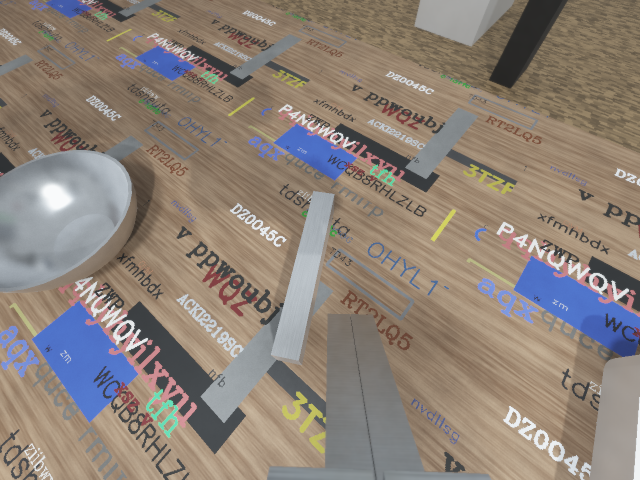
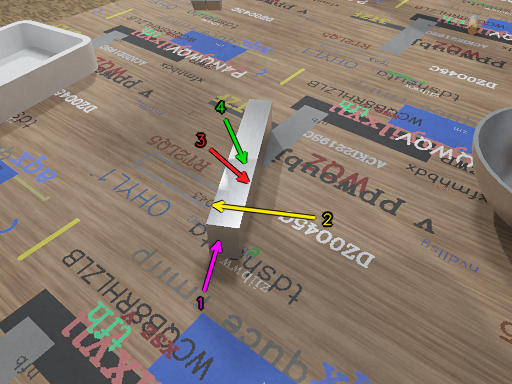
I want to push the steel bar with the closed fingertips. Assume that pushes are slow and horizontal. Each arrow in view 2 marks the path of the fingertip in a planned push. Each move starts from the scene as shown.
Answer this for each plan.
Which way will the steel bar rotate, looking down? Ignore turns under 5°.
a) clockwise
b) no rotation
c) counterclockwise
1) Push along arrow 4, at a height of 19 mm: a
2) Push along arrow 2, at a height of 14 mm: a
